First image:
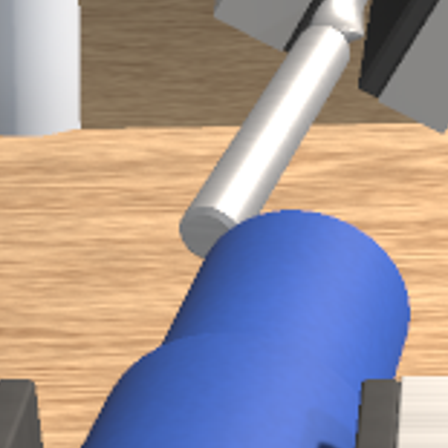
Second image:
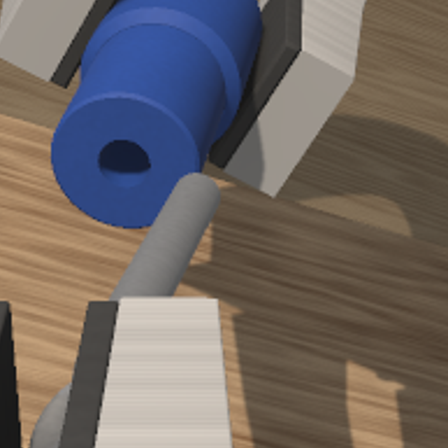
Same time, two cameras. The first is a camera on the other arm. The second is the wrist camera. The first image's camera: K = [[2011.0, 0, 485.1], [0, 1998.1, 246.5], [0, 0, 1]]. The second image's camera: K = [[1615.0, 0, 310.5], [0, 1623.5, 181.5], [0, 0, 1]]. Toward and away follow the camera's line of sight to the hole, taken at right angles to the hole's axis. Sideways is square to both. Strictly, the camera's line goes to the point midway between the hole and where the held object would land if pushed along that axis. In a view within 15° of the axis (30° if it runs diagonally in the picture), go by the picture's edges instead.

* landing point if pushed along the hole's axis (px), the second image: (203, 177)

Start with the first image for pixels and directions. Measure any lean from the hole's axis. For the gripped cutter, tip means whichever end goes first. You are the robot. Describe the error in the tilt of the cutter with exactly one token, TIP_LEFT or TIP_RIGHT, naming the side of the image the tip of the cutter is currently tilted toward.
TIP_LEFT

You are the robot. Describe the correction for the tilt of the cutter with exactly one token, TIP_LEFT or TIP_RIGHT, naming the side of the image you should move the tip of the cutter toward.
TIP_RIGHT
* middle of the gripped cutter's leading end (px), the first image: (208, 237)
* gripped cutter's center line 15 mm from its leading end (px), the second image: (166, 251)
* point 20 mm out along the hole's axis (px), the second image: (81, 258)
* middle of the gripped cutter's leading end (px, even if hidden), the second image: (198, 193)
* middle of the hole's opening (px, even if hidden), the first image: (303, 303)

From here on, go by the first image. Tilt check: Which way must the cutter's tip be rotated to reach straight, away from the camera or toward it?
The tip must be rotated 6° toward the camera.

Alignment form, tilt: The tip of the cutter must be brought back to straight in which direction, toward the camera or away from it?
The tip must be brought back 6° toward the camera.
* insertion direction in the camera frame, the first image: [-0.11, 0.46, -0.88]
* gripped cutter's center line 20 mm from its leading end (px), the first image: (283, 115)
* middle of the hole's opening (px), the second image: (124, 163)
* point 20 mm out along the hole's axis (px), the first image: (350, 186)
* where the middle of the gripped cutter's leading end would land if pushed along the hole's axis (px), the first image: (196, 259)
